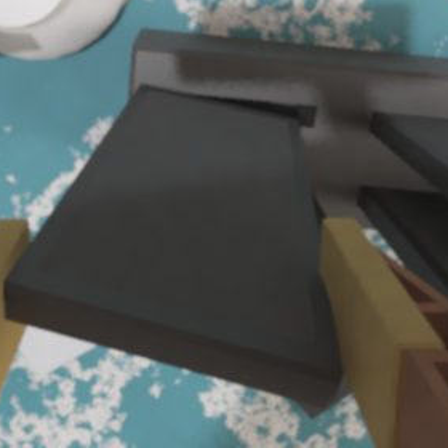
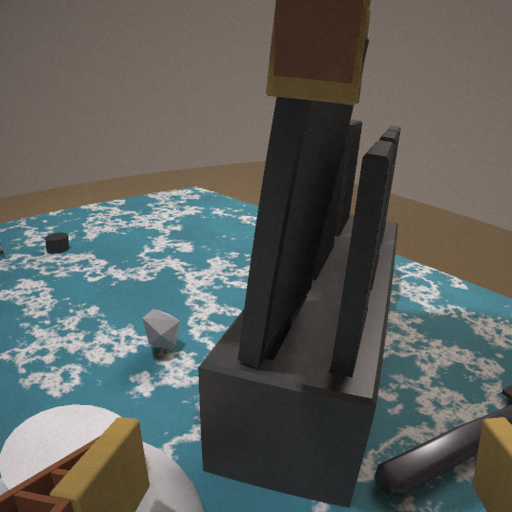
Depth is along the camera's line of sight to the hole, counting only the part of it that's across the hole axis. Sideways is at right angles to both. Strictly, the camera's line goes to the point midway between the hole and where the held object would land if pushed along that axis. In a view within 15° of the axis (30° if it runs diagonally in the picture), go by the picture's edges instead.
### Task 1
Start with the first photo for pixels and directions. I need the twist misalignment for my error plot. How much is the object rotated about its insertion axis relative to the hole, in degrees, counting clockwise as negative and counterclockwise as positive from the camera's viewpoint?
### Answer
-6°

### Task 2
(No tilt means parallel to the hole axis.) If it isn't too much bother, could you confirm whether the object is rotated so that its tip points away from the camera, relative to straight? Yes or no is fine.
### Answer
No

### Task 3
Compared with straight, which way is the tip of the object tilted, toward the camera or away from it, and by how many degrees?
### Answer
Toward the camera, 2°

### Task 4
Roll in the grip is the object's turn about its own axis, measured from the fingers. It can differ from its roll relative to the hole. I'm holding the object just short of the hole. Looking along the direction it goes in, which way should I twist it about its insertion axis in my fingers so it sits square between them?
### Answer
Counterclockwise

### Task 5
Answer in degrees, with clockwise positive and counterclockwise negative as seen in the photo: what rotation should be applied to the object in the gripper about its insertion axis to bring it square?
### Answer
-11°

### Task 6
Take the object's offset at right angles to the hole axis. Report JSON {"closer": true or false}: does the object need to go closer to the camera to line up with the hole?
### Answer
{"closer": false}

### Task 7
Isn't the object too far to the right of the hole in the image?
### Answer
No

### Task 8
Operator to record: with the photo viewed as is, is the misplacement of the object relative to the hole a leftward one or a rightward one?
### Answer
Leftward

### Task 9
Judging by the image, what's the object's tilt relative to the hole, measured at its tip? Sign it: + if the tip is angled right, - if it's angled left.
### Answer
10°

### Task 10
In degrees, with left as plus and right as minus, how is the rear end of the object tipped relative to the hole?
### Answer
+10°
